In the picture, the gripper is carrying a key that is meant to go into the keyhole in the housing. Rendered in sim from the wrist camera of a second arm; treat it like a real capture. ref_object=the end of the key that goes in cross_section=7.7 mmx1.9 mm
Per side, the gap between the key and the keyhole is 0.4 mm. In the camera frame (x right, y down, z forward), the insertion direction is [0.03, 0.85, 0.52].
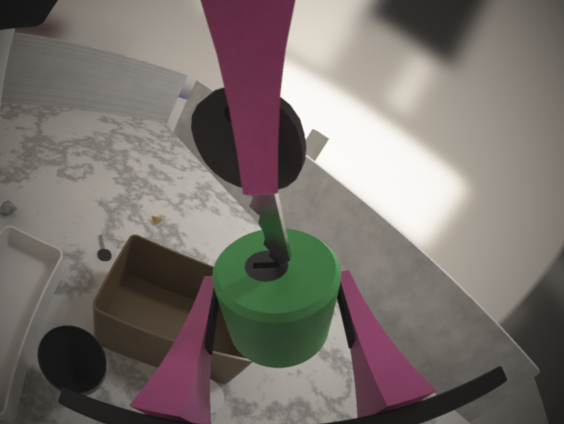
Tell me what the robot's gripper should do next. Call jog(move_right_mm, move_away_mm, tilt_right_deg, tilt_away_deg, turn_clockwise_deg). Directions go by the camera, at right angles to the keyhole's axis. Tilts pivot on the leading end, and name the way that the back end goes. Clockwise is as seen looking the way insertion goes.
jog(-4.4, -0.4, 8, 14, -22)
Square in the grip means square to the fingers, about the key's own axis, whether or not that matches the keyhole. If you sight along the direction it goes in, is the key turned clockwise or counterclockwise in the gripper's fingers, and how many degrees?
Clockwise, 22.7 degrees
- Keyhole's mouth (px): [266, 265]
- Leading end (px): [280, 260]
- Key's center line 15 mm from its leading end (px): [271, 231]
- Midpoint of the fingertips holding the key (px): [261, 174]
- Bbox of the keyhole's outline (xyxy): [252, 261, 280, 268]
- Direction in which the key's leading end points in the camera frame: [0.16, 0.69, 0.71]
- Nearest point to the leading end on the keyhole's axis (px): [266, 262]
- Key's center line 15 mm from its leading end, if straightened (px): [279, 221]
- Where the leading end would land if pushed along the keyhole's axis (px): [280, 263]
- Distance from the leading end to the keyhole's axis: 4.4 mm
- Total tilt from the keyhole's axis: 16.2°
